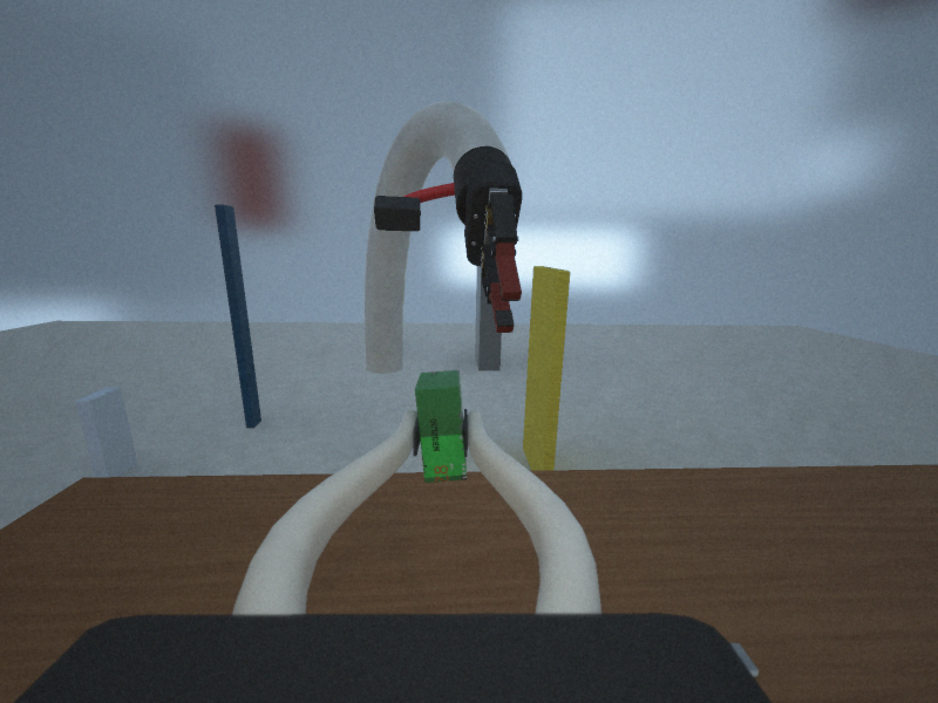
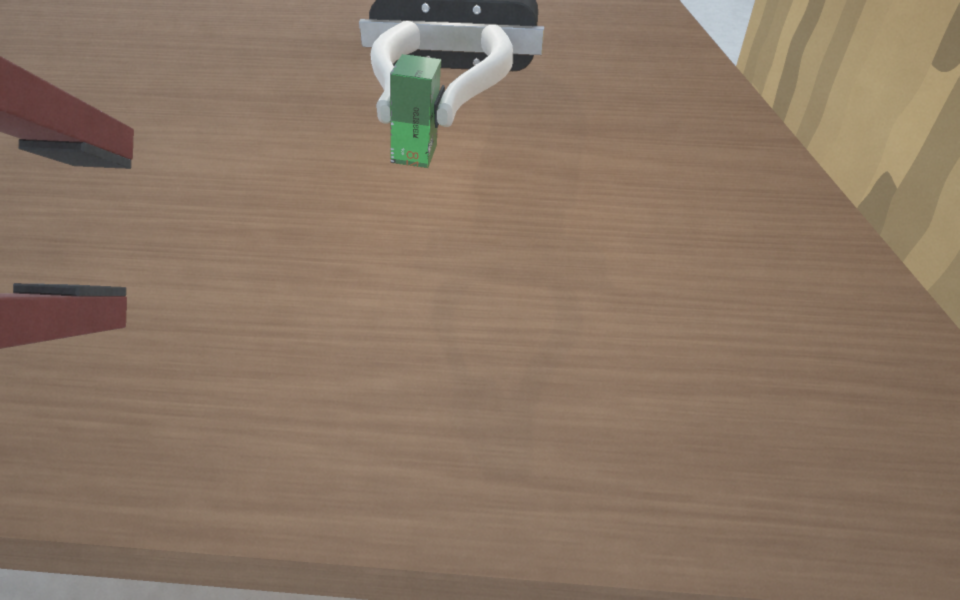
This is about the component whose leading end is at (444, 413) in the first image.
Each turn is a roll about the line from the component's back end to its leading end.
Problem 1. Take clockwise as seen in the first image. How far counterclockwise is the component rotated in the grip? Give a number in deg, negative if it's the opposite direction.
5
